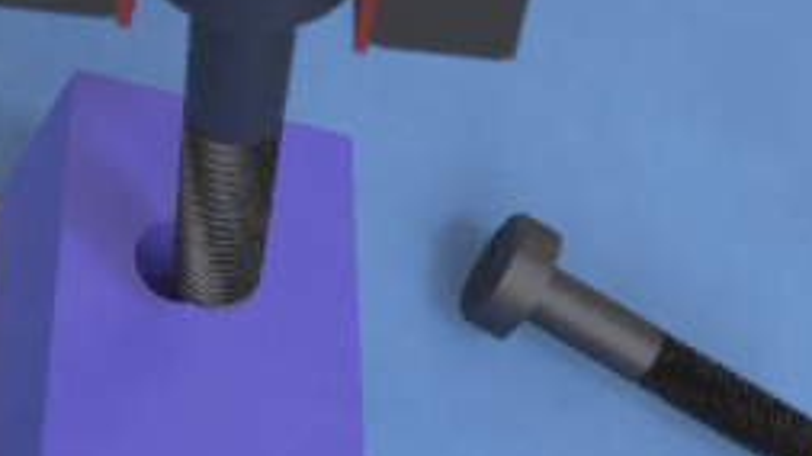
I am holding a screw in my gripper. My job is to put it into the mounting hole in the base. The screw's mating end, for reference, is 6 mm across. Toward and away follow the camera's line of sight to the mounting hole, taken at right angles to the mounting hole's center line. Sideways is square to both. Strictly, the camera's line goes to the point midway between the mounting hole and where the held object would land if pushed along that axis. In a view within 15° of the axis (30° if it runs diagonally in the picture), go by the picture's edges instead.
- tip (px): (216, 273)
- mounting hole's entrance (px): (176, 261)
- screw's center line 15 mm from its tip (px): (231, 138)
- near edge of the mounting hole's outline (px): (150, 289)
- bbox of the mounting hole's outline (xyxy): [134, 221, 217, 303]
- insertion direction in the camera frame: [-0.42, 0.53, 0.74]
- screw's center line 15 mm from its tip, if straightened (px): (315, 167)
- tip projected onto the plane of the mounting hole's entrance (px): (181, 312)
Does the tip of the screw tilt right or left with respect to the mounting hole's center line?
right
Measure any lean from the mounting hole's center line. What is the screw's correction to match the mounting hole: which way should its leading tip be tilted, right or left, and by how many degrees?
Left, 19 degrees
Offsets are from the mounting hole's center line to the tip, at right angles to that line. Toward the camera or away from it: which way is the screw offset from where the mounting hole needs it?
Toward
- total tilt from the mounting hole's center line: 20°
